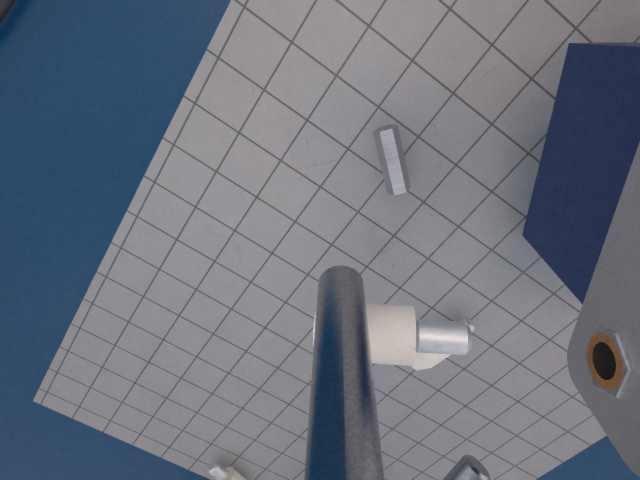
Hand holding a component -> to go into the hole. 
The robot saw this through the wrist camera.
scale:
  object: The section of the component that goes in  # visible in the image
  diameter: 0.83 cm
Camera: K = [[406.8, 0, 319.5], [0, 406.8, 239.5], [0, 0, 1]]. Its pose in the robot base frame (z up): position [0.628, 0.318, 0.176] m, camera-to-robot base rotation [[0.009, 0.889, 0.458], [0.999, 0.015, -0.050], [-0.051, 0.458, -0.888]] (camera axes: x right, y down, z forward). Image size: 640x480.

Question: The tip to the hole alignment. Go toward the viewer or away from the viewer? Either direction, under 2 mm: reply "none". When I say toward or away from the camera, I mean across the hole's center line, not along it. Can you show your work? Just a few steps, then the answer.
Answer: Tip at [469, 338], hole at [603, 360]
Gap along the axis ≈ 29.3 mm
Pushed straight in, it lands at [589, 341]
Its miss has a component of 12.1 px away from the viewer
Scale that way ≈ 2.54 px/mm
Offset = 12.1 / 2.54 = 4.8 mm
So: Toward

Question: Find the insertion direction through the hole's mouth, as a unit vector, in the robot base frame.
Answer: [0.00, 1.00, 0.00]

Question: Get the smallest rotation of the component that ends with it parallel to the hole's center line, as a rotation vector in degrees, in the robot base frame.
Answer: [-4, 0, -1]

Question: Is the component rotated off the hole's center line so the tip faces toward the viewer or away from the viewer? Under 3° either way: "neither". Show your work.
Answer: Tip at [469, 338]
20 mm back along its center line: [388, 334]
If it were straight, that would be at [389, 336]
The difference has a component of 0.6 px away from the viewer
At about 0.47 px/mm, that's 0.6 / 0.47 = 1.3 mm
Its back end leans asin(1.3 / 20) = 4° that way, so its tip points toward the viewer
So: Toward

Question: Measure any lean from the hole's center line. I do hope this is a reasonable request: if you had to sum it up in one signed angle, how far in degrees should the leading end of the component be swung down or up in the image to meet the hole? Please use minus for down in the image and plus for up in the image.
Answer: +2°

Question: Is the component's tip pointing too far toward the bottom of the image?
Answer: Yes

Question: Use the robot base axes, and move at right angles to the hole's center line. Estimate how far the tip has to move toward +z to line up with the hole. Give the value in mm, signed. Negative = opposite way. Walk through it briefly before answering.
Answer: Move toward the bottom of the picture ≈ 4.3 mm, along [0.75, 0.00, 0.66]
Move away from the viewer ≈ -4.8 mm, along [0.66, 0.00, -0.75]
z: 4.3 × 0.66 + -4.8 × -0.75 = 6.4 mm
So: 6.4

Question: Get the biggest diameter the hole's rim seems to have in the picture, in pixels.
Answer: 39

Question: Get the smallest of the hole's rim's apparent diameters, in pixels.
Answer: 22

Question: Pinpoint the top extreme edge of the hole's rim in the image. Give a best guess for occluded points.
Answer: [601, 342]

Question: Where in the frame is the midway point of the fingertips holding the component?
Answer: [339, 324]

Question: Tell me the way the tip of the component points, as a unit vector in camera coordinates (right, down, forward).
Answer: [0.99, 0.03, -0.12]

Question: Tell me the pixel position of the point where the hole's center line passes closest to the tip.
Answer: [476, 357]
